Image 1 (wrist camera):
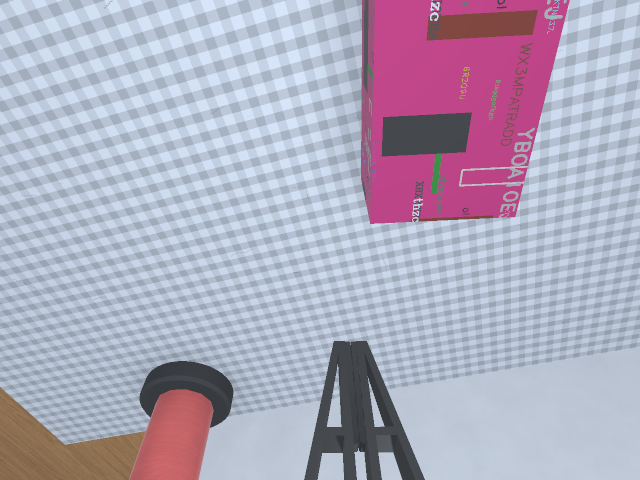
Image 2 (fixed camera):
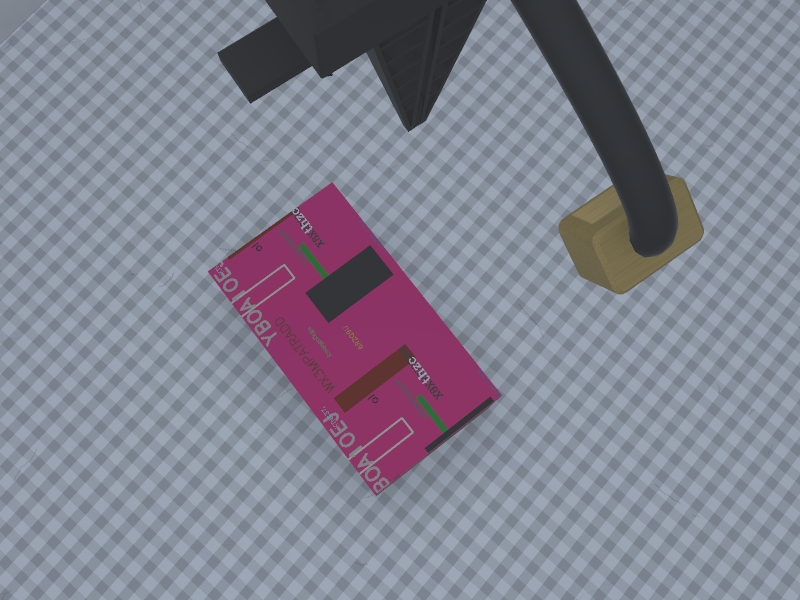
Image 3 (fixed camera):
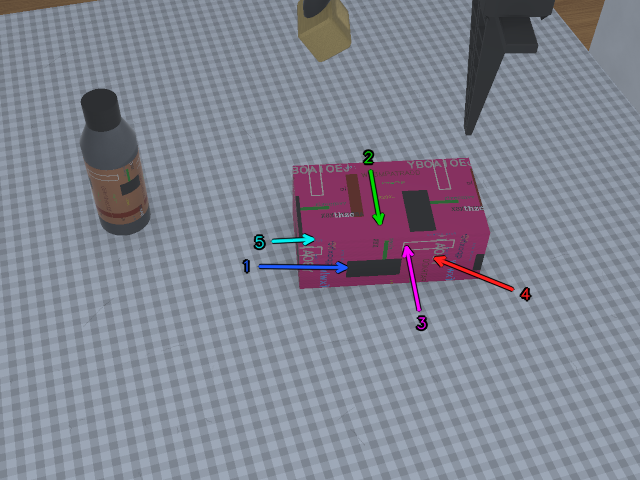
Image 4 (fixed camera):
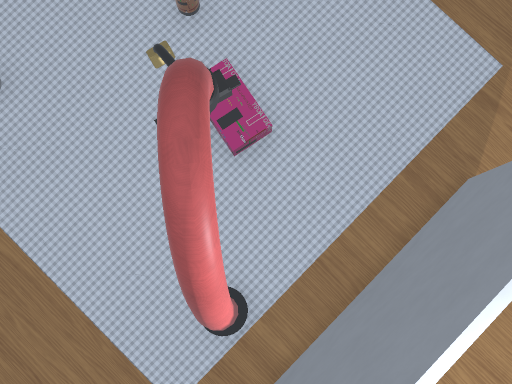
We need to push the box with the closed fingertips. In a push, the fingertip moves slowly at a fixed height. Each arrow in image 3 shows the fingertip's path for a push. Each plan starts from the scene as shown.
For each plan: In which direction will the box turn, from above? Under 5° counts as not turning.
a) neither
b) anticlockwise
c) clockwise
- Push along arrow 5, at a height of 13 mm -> a
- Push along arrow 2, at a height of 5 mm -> a
